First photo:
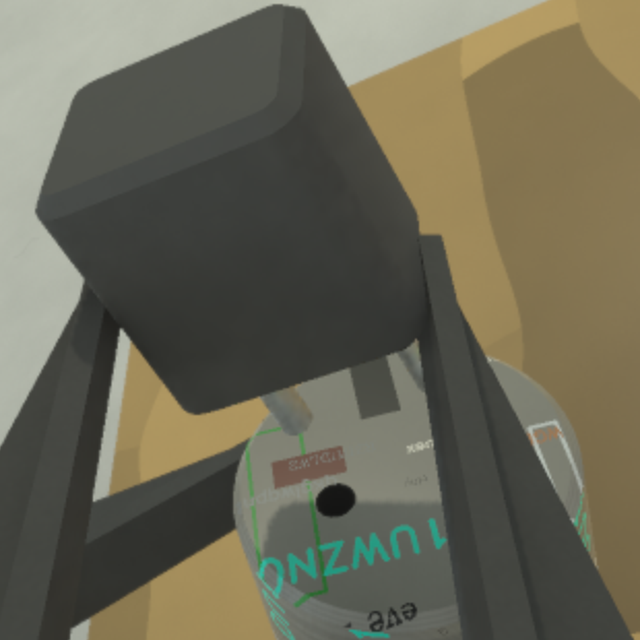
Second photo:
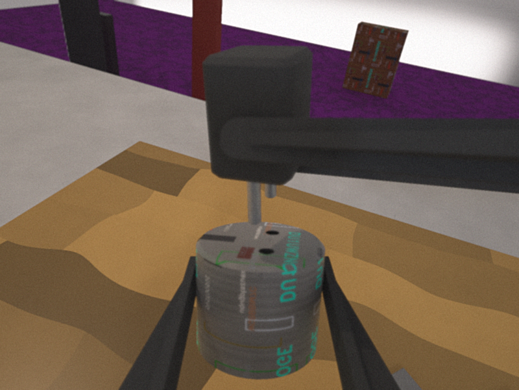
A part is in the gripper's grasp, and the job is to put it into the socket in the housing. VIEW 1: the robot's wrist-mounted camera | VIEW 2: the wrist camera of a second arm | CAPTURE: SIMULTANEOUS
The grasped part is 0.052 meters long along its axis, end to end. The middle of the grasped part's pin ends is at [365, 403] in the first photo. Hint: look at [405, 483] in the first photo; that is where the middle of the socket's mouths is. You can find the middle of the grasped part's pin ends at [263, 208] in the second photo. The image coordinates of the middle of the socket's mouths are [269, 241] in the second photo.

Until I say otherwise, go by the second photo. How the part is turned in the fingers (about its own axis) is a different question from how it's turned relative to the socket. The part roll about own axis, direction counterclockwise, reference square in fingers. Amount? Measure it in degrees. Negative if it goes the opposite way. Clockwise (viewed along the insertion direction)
-3
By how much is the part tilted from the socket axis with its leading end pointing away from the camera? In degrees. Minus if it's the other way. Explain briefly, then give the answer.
If it were straight, the part would be seen about 74° from end-on
It's seen about 60° from end-on
Its rear end leans 74 - 60 = 14° towards the camera, so its leading end points away from the camera
=> 14
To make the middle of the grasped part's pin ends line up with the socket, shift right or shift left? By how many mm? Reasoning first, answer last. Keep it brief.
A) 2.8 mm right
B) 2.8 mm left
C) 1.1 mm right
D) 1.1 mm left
Leading end at [263, 208], socket at [269, 241]
Gap along the axis ≈ 13.0 mm
Pushed straight in, it lands at [261, 243]
Its miss has a component of 7.7 px left
Scale that way ≈ 2.75 px/mm
Offset = 7.7 / 2.75 = 2.8 mm
=> A
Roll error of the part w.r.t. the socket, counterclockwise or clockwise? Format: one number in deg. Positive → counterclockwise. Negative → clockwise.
-9
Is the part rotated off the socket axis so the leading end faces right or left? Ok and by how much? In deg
2° right
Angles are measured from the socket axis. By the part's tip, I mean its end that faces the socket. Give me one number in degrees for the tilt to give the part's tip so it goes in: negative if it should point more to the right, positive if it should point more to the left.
+2°
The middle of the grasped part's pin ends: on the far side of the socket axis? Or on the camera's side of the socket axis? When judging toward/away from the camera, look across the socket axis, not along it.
Camera's side
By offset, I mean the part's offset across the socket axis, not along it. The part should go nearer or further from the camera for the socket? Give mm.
Further, 2.2 mm.
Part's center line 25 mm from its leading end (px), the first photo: [277, 267]
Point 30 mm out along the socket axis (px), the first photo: [363, 311]
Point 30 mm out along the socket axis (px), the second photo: [273, 159]
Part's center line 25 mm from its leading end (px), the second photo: [262, 140]
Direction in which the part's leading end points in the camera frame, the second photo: [0.02, 0.89, 0.46]
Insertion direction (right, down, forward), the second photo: [-0.03, 0.97, 0.24]
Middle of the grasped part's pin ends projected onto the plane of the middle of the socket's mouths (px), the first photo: [384, 472]
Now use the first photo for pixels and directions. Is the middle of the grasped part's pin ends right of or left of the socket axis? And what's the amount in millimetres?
2.5 mm left
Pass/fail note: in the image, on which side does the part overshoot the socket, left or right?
Left
